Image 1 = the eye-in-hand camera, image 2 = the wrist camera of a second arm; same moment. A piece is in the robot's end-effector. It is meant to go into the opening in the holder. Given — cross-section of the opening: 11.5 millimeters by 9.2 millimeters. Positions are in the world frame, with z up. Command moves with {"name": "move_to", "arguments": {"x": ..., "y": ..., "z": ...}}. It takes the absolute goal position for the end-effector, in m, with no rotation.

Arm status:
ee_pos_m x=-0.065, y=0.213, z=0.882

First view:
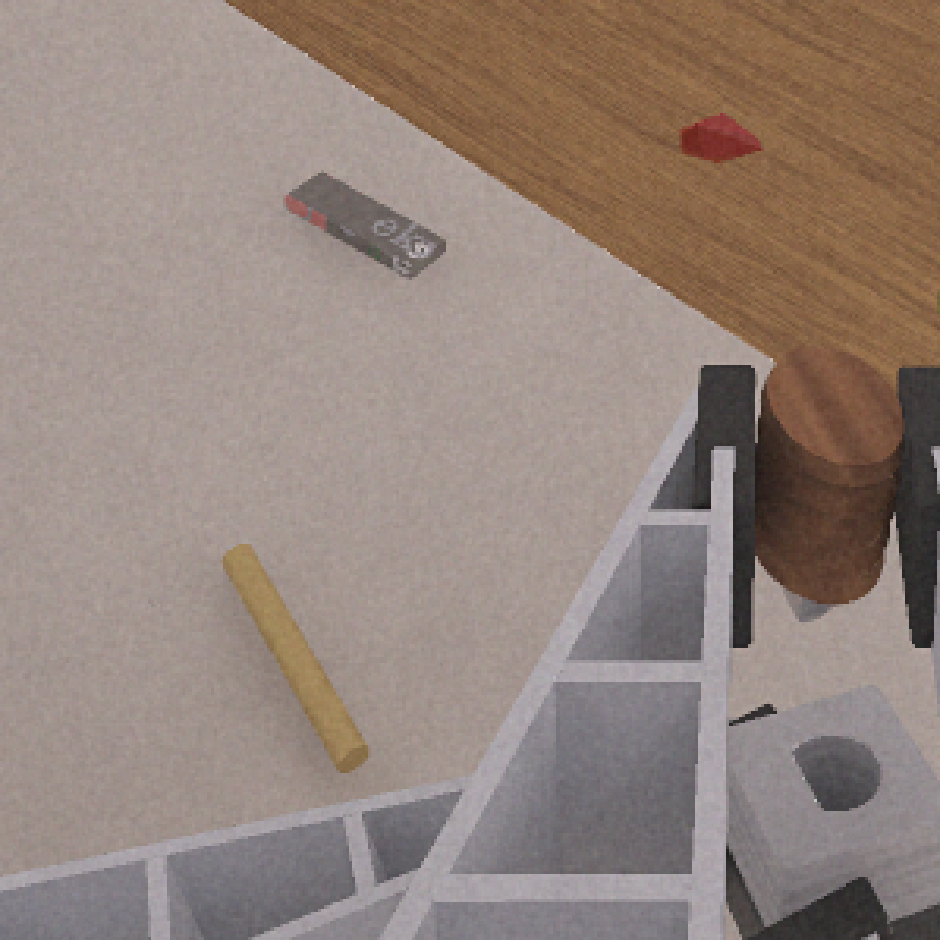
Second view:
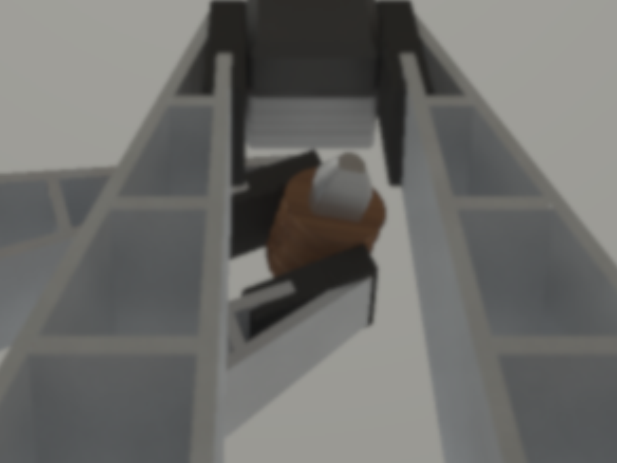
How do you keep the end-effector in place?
{"name": "move_to", "arguments": {"x": -0.065, "y": 0.213, "z": 0.882}}
